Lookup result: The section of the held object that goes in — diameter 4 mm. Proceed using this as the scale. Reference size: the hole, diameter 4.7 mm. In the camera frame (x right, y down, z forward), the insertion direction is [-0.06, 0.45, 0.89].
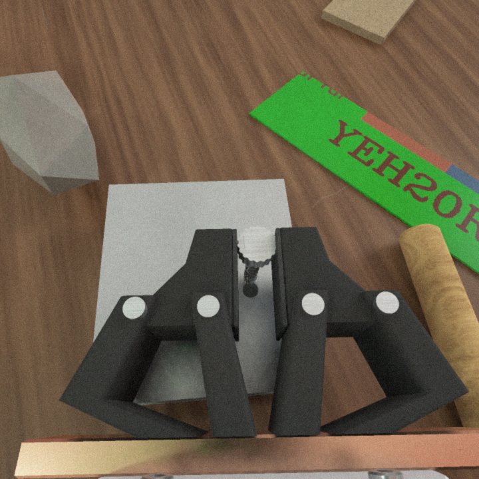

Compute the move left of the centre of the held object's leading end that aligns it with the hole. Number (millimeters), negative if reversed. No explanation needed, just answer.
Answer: -1.1
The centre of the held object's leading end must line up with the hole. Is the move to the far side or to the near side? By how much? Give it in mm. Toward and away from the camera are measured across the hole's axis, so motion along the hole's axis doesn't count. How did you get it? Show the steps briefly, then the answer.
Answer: Bottom at (249, 278), hole at (250, 289)
Gap along the axis ≈ 0.2 mm
Pushed straight in, it lands at (249, 278)
Its miss has a component of 10.9 px to the far side
Scale that way ≈ 3.19 px/mm
Offset = 10.9 / 3.19 = 3.4 mm
Answer: near side, 3.4 mm
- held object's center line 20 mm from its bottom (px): (255, 250)
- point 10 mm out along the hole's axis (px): (253, 278)
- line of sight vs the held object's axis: 20°
